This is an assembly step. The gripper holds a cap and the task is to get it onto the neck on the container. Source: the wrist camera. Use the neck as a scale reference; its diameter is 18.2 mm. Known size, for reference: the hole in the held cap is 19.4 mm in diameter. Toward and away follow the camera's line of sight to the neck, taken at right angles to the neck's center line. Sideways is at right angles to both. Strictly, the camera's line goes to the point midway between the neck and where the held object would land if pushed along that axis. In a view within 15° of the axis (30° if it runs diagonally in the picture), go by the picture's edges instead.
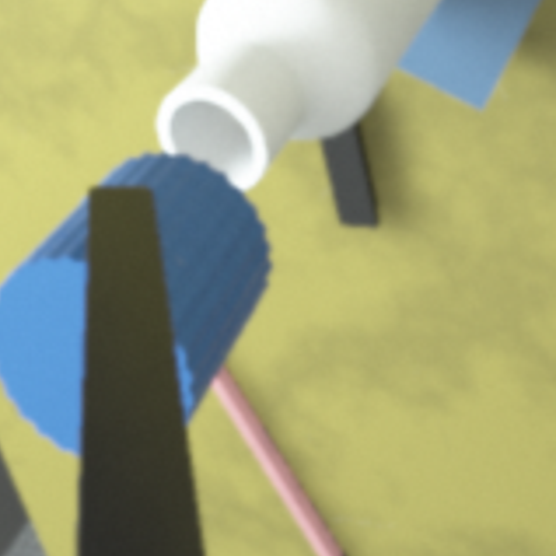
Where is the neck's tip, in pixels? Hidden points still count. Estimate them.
[210, 141]

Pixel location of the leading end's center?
[180, 240]

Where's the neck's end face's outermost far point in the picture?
[183, 175]

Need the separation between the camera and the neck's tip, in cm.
17.6 cm

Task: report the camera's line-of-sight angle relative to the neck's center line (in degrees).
42

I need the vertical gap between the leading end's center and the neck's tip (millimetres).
25.0

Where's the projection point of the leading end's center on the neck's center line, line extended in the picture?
[130, 235]

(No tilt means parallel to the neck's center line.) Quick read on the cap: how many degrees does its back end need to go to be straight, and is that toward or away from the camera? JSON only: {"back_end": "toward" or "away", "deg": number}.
{"back_end": "away", "deg": 9}

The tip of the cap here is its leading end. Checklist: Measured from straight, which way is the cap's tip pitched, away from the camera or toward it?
The tip is pitched 9° away from the camera.

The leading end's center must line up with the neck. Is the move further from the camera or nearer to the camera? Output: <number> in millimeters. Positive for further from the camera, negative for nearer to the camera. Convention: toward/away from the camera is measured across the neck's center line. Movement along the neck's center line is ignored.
5.6

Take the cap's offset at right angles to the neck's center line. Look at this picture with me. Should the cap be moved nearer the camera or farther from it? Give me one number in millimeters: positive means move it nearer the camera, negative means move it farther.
-5.6 mm
